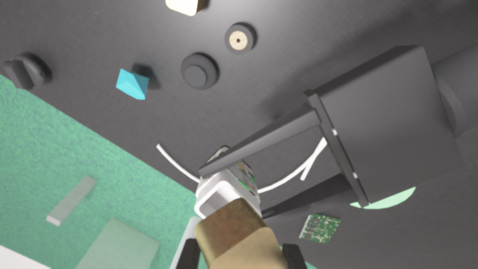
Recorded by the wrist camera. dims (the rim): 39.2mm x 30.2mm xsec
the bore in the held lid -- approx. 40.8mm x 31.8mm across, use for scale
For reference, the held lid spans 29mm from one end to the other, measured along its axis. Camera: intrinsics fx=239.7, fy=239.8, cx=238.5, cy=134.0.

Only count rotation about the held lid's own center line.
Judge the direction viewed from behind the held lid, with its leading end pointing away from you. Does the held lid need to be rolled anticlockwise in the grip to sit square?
No

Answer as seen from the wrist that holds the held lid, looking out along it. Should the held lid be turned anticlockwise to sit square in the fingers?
No

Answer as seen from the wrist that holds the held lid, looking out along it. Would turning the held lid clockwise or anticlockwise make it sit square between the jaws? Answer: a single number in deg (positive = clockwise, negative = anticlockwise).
28
